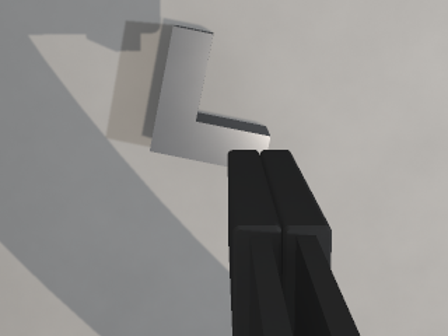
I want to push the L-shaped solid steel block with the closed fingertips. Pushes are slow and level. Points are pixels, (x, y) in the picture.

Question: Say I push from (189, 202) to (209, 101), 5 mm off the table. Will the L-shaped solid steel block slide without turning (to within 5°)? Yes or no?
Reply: No
